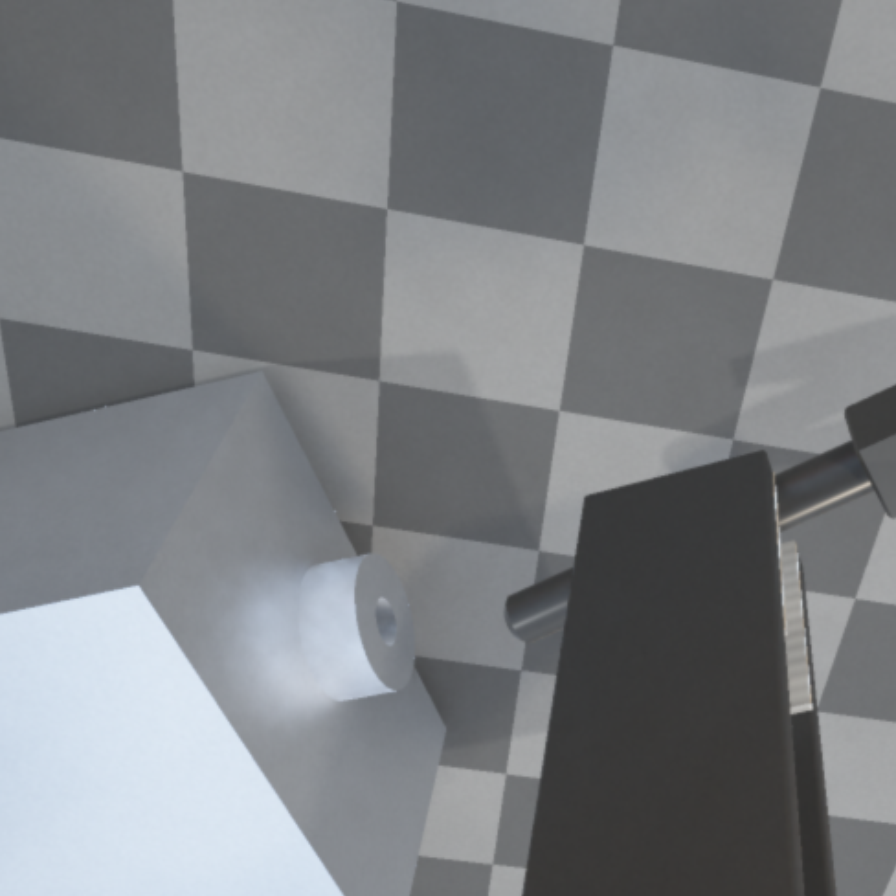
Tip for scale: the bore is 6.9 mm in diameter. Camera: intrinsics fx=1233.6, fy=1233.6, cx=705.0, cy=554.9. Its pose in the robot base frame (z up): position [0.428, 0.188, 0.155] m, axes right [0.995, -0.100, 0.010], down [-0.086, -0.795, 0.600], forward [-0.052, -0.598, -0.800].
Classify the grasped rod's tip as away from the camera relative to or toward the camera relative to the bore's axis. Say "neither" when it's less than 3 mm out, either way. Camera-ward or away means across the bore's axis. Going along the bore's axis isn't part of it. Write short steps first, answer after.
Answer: Tip at x=513, y=622, bore at x=386, y=621
Gap along the axis ≈ 23.5 mm
Pushed straight in, it lands at x=340, y=656
Its miss has a component of 51.8 px toward the camera
Scale that way ≈ 3.06 px/mm
Offset = 51.8 / 3.06 = 16.9 mm
Answer: Toward
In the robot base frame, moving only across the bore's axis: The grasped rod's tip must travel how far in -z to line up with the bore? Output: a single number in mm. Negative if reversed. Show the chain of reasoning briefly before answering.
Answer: Move down in the image ≈ -3.4 mm, along [0.11, -0.79, 0.60]
Move away from the camera ≈ 17.0 mm, along [0.08, -0.60, -0.80]
z: -3.4 × 0.6 + 17.0 × -0.8 = -15.6 mm
Answer: 15.6
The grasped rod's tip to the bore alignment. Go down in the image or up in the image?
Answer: Up
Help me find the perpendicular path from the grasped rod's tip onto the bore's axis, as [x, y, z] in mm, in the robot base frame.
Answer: [1.0, -7.4, -15.6]
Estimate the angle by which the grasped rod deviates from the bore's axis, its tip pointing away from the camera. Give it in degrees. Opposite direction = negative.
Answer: 5
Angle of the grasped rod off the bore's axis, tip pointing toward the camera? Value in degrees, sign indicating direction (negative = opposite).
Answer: -5
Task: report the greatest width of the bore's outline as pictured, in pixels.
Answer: 48 px
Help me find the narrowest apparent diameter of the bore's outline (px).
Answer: 19 px
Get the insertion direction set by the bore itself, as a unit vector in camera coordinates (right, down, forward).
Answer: [-0.97, 0.19, 0.13]
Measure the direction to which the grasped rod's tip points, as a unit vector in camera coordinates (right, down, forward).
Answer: [-0.89, 0.40, 0.22]
